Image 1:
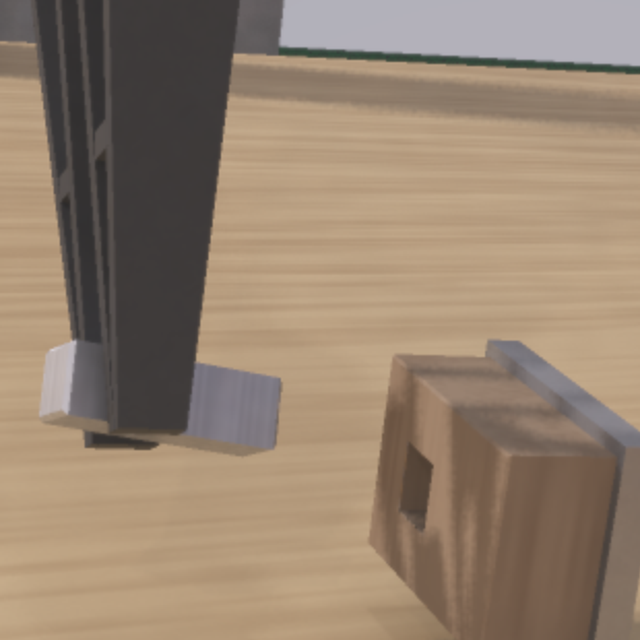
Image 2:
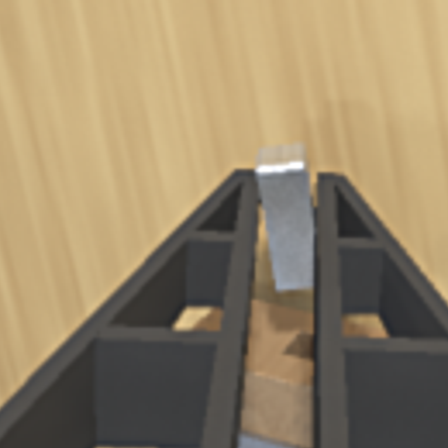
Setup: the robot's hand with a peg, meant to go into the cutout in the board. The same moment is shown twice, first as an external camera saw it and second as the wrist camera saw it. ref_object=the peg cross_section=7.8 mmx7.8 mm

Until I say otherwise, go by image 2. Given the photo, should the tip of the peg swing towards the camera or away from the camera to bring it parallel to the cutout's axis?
Towards
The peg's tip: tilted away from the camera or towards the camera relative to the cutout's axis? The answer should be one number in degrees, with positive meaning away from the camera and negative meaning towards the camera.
7.3
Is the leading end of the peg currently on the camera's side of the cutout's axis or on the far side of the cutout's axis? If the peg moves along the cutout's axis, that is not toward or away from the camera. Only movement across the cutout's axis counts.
Camera's side
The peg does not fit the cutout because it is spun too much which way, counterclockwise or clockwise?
counterclockwise
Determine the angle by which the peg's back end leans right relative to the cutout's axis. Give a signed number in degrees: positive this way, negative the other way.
-7.5
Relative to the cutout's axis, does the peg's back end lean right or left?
Left
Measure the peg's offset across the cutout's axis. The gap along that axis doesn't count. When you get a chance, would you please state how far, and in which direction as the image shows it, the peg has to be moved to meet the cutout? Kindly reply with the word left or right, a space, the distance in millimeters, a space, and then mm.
right 1.9 mm
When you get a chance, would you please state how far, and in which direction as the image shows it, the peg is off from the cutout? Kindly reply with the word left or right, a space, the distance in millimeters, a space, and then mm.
left 1.9 mm
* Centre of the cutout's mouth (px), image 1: [415, 488]
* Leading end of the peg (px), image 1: [265, 418]
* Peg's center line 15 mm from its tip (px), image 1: [135, 395]
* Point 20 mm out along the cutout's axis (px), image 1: [243, 486]
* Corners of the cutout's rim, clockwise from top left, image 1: [407, 441], [432, 465], [423, 535], [398, 510]
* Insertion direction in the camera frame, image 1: [0.91, 0.00, 0.41]
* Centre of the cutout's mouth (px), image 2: [311, 346]
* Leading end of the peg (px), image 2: [300, 277]
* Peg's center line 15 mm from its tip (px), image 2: [288, 202]
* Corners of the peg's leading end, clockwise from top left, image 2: [281, 268], [319, 263], [320, 286], [280, 291]
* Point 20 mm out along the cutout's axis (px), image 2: [311, 246]
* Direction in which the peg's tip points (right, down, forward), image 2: [0.12, 0.89, 0.43]
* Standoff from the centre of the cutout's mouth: 17.9 mm
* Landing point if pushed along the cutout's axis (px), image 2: [300, 368]
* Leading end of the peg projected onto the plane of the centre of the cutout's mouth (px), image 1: [419, 421]
